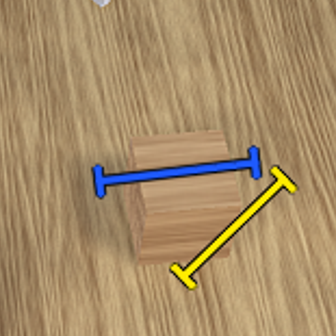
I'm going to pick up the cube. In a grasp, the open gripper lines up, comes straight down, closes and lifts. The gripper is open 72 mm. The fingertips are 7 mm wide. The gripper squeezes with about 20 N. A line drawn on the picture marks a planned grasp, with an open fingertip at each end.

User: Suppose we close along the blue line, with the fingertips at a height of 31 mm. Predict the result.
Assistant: It's held firmly, and lifts cleanly.
